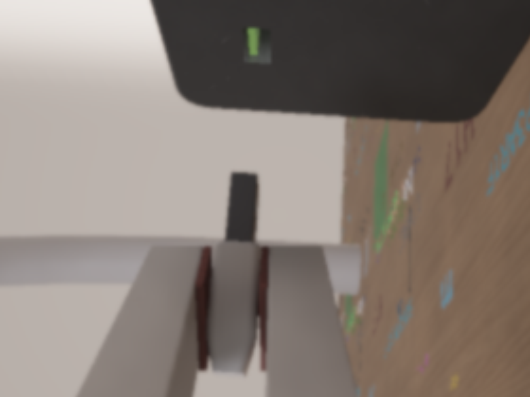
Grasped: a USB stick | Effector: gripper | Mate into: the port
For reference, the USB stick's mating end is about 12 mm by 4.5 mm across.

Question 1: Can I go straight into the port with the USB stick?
Yes. It's lined up and straight, so guide it straight in.

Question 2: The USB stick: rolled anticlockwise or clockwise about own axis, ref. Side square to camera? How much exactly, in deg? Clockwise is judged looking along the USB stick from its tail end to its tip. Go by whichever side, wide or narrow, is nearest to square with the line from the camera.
Anticlockwise, 4.0°

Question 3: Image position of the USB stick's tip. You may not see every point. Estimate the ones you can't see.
(246, 183)

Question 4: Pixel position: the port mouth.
(257, 46)

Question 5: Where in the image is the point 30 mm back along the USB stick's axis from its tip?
(230, 360)

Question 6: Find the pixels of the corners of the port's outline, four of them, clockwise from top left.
(242, 27), (270, 29), (271, 63), (245, 61)

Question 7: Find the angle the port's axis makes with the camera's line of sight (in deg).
61.0°

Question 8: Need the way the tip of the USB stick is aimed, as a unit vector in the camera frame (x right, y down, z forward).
[0.07, -0.96, 0.28]

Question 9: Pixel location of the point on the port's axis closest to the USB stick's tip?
(245, 183)

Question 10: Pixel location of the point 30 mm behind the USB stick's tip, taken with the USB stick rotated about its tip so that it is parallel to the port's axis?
(230, 360)

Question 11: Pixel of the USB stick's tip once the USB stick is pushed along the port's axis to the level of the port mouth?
(257, 46)
